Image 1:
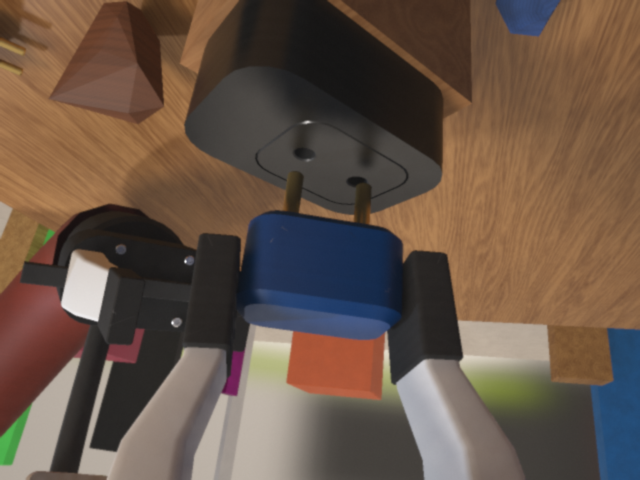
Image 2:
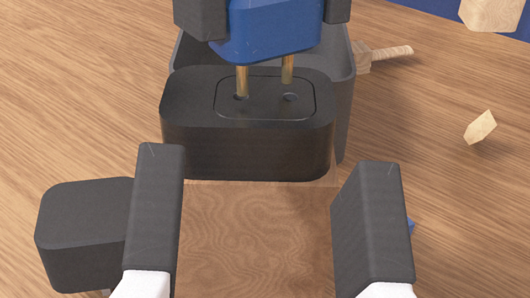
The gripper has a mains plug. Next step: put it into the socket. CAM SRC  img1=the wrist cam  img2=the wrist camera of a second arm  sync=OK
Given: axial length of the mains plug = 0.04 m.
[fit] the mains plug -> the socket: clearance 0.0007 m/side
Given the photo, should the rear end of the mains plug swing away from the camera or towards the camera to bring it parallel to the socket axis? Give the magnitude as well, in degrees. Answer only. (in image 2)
3° towards
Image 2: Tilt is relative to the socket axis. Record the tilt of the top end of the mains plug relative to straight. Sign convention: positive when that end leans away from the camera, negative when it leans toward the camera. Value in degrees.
3°
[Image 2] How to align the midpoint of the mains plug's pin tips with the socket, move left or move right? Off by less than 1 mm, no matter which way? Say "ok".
ok
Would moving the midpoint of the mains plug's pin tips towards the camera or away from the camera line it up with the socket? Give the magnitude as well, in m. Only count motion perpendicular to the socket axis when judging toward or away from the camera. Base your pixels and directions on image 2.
0.000 m
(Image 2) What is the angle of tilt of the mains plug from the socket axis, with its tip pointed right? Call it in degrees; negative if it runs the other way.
1
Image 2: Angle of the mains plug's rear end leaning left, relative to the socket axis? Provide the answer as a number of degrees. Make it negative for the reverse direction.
1
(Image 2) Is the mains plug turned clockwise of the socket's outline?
No.
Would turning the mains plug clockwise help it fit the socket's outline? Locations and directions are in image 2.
Yes.
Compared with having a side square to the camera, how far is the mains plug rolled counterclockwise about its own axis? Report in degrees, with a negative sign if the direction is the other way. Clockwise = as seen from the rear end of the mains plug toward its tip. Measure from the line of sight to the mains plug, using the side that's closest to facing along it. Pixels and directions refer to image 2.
29
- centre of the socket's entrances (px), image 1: (331, 168)
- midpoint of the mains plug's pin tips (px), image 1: (330, 180)
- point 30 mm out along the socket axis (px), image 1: (319, 270)
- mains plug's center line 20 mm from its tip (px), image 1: (323, 246)
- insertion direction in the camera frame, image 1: [0.11, -0.92, 0.38]
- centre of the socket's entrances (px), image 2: (265, 96)
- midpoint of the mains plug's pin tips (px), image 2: (265, 88)
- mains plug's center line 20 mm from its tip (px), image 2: (265, 39)
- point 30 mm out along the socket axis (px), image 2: (266, 23)
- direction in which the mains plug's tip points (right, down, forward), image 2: [0.00, 0.81, 0.59]
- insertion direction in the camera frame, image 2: [-0.02, 0.78, 0.62]
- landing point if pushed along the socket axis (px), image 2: (265, 96)
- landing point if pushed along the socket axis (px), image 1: (331, 169)
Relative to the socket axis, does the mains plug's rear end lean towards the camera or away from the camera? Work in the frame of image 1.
towards
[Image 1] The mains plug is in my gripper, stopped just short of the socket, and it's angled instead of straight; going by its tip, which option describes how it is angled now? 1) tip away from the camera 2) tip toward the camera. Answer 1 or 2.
1
